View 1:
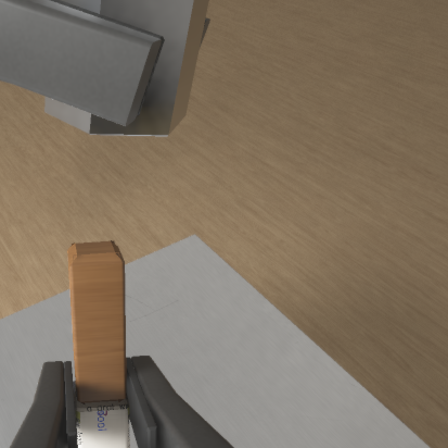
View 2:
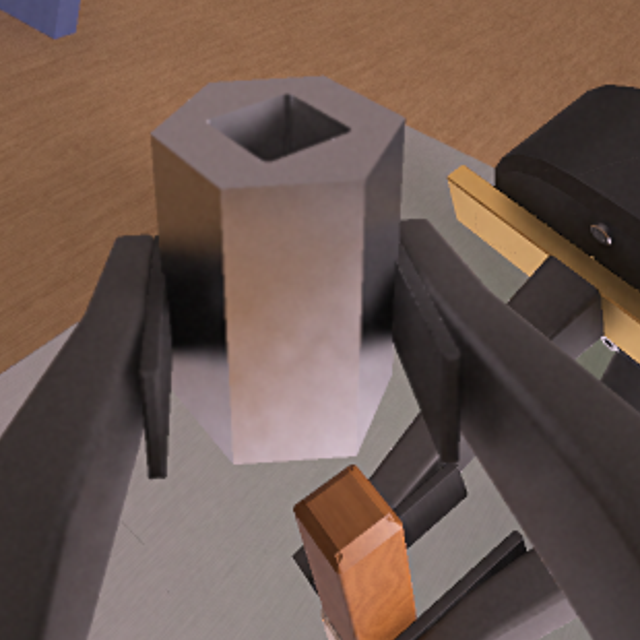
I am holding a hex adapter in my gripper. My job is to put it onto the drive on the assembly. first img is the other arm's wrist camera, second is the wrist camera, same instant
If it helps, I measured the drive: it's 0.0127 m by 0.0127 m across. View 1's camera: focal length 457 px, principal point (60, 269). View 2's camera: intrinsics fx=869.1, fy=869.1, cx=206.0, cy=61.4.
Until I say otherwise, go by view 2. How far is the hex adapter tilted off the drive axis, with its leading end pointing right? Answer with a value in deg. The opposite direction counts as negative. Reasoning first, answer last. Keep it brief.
Leading end at (281, 383)
30 mm back along its center line: (279, 202)
If it were straight, that would be at (243, 239)
The difference has a component of 44.3 px right
At about 8.06 px/mm, that's 44.3 / 8.06 = 5.5 mm
Its tail end leans asin(5.5 / 30) = 11° that way, so its leading end points left
Final answer: -11

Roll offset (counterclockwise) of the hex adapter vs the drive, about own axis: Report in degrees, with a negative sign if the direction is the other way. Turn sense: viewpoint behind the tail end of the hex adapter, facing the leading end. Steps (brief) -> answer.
Across its leading end, its midline runs from (200, 426) to (355, 344)
Matched to the drive, that would run from (197, 422) to (359, 347)
So it's rolled about 4° counterclockwise
Final answer: 4

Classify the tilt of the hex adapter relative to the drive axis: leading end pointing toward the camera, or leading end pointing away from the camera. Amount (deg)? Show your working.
If it were straight, the hex adapter would be seen about 34° from end-on
It's seen about 46° from end-on
Its tail end leans 46 - 34 = 12° away from the camera, so its leading end points toward the camera
Final answer: Toward, 12°

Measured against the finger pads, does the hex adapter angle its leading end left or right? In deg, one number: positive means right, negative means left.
0

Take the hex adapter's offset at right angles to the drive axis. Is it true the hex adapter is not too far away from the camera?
No

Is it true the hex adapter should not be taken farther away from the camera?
Yes
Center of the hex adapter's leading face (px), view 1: (116, 115)
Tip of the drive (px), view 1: (94, 247)
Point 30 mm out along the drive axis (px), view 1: (89, 113)
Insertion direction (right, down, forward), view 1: [0.06, 0.93, 0.36]
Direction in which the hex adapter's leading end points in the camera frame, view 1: [-0.05, 0.82, 0.57]
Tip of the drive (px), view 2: (345, 510)
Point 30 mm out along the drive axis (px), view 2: (319, 401)
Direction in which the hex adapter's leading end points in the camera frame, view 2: [0.05, 0.91, 0.40]
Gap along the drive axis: 29.2 mm
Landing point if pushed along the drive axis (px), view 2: (310, 488)
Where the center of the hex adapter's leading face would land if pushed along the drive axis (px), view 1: (118, 243)
